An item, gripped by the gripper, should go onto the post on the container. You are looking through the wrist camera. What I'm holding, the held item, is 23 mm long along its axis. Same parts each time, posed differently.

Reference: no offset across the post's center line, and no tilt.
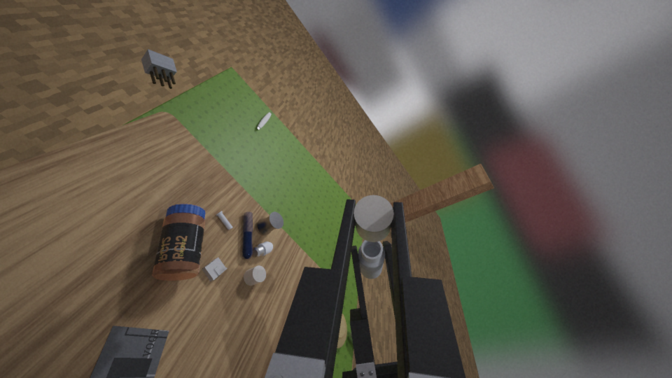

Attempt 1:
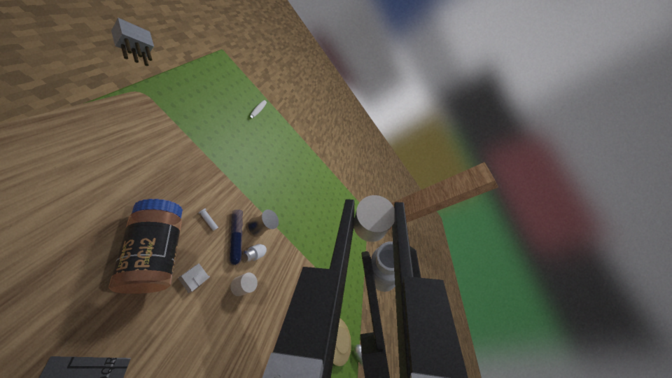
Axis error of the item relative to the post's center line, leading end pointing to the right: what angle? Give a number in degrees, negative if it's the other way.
-8
